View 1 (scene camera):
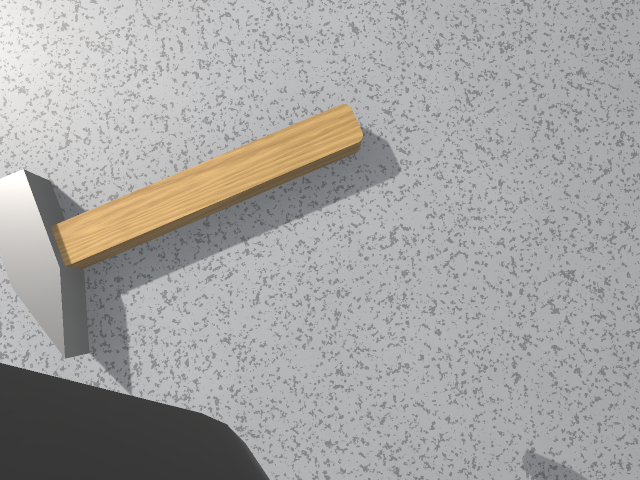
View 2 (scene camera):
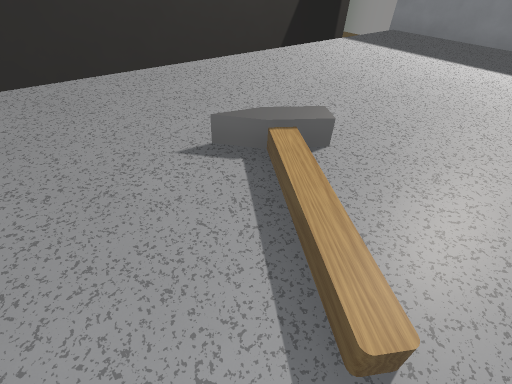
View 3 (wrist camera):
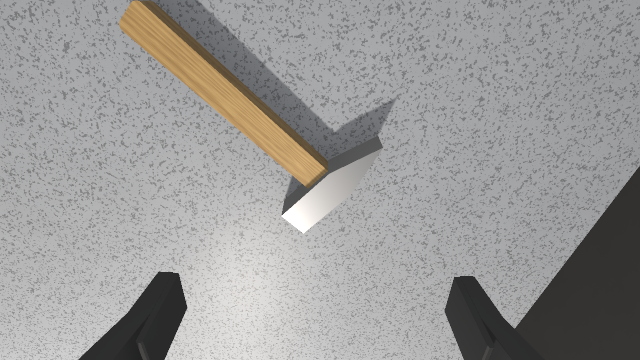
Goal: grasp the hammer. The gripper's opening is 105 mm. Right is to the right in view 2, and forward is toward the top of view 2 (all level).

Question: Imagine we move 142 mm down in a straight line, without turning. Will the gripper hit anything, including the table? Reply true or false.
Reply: false
